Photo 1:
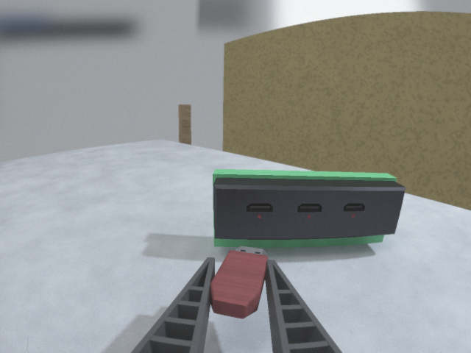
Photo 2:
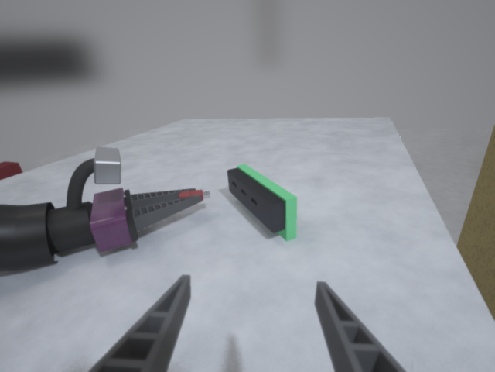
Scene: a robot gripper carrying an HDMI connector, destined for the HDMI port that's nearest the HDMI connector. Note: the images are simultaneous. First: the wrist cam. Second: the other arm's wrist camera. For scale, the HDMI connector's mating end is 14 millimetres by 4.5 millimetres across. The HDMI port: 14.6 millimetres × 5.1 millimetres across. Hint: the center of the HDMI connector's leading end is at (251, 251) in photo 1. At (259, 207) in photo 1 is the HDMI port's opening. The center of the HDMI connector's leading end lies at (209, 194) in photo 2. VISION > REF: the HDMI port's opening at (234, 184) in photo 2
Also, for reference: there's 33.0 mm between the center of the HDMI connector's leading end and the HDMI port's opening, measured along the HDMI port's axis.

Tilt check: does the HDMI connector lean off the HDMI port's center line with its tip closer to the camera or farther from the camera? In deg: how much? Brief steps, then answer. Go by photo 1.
Tip at (251, 251)
30 mm back along its center line: (235, 292)
If it were straight, that would be at (254, 299)
The difference has a component of 6.7 px closer to the camera
At about 2.13 px/mm, that's 6.7 / 2.13 = 3.1 mm
Its back end leans asin(3.1 / 30) = 6° that way, so its tip points farther from the camera
Final answer: Farther, 6°
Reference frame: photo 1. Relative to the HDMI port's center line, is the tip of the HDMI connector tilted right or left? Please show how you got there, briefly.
Tip at (251, 251)
30 mm back along its center line: (235, 292)
If it were straight, that would be at (254, 299)
The difference has a component of 18.0 px left
At about 3.04 px/mm, that's 18.0 / 3.04 = 5.9 mm
Its back end leans asin(5.9 / 30) = 11° that way, so its tip points right
Final answer: Right
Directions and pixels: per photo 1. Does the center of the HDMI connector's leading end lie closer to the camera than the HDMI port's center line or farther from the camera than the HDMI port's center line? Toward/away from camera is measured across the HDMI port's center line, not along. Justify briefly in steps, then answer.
Photo 1: tip at (251, 251), HDMI port at (259, 207)
Photo 2: tip at (209, 194), HDMI port at (234, 184)
Let g be the gap along the axis, d the offset away from photo 1's camera, and s the offset to the right in photo 1
s ≈ -6.5 mm
In photo 1 it looks 18.4 mm out along the axis: 0.39 g + 0.92 d + 0.06 s = 18.4
In photo 2 it looks 33.8 mm out along the axis: 0.95 g + 0.09 d - 0.31 s = 33.8
Solving: g = 32.8 mm, d = 6.5 mm
Final answer: Farther
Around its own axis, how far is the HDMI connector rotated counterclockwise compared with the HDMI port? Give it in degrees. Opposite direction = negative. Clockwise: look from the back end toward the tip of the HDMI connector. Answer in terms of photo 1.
-1
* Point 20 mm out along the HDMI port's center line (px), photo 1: (262, 223)
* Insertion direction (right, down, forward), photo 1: [0.02, -0.26, 0.97]
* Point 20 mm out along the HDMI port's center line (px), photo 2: (220, 188)
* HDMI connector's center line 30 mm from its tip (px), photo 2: (186, 196)
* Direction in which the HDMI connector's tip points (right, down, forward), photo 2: [0.97, -0.09, 0.21]
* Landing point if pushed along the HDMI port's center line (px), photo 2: (233, 188)
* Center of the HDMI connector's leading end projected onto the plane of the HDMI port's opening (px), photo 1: (249, 219)
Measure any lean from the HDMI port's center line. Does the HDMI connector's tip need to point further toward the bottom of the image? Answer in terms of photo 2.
No
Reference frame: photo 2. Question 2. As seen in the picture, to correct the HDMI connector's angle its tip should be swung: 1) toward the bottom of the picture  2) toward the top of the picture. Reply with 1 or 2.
2
